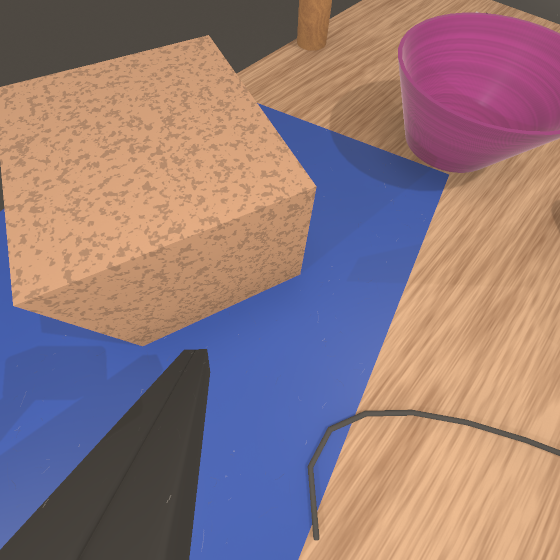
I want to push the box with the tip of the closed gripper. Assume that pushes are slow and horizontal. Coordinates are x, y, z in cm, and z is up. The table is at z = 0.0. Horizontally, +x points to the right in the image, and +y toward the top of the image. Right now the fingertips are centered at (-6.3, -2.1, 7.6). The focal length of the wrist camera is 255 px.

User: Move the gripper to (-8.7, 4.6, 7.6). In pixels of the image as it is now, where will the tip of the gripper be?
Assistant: (169, 229)

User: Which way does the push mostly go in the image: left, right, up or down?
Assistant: up

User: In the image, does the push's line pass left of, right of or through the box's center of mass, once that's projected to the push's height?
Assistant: Through it

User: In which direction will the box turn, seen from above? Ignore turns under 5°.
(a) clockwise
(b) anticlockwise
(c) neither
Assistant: c

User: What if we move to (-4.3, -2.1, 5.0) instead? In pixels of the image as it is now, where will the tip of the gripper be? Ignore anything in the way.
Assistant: (250, 364)
